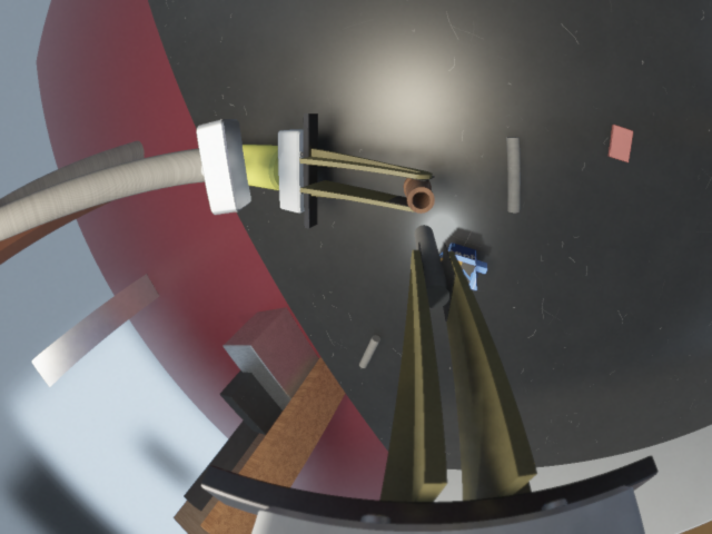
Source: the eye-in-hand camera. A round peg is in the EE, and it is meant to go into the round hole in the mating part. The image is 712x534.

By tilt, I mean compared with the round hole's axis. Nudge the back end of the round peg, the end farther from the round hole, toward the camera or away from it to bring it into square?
Away from it
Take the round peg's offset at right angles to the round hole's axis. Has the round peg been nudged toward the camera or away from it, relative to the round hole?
Away from it
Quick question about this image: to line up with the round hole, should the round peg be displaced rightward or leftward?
It should be displaced rightward.
